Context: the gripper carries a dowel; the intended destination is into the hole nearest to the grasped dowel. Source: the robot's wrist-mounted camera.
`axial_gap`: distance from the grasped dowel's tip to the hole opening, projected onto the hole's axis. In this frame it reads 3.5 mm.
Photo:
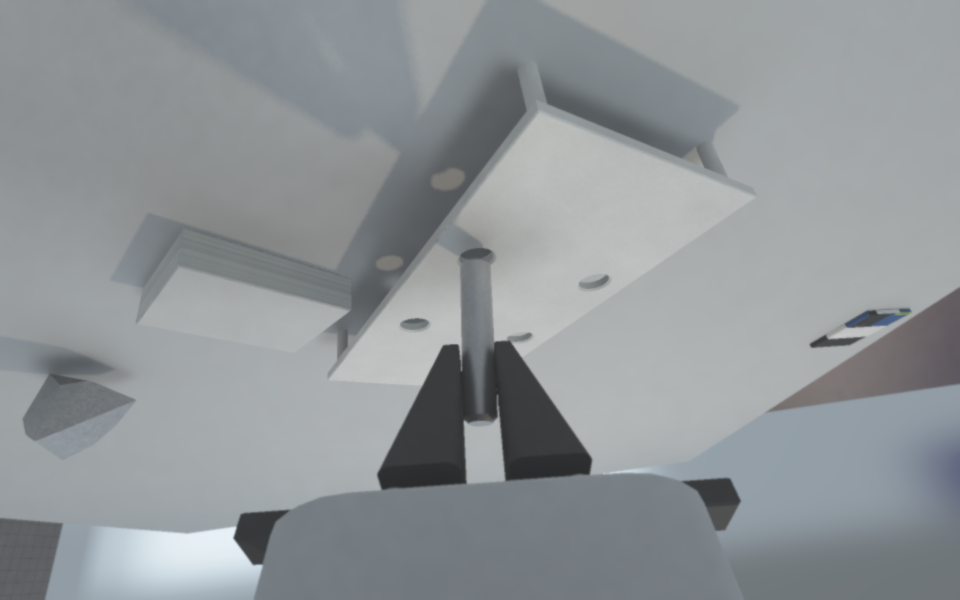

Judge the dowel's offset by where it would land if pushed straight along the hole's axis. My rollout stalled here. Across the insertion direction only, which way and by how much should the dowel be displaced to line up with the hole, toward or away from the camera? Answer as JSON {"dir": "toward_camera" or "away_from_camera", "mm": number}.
{"dir": "away_from_camera", "mm": 3.5}

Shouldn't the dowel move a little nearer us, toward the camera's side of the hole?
No

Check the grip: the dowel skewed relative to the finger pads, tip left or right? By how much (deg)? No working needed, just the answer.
1.9° right

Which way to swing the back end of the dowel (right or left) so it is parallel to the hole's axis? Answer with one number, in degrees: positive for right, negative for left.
5.4

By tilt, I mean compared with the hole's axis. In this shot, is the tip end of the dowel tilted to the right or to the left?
It's tilted to the right.

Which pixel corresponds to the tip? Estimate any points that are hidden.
(475, 262)

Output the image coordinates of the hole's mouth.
(476, 259)

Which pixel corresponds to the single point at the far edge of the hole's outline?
(477, 268)

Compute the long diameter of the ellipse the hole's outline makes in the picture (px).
35

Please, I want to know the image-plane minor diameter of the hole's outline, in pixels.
19

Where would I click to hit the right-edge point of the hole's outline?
(494, 256)

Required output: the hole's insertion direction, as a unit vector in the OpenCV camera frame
[-0.12, -0.88, 0.46]

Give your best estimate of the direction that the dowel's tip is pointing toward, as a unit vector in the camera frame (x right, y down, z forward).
[-0.03, -0.90, 0.44]

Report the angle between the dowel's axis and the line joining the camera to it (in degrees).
59.4

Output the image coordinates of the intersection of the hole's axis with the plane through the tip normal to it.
(477, 268)

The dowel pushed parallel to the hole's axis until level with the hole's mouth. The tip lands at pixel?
(473, 253)

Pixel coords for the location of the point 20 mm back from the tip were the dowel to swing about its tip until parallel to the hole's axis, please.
(483, 321)

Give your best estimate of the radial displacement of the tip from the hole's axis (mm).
3.6
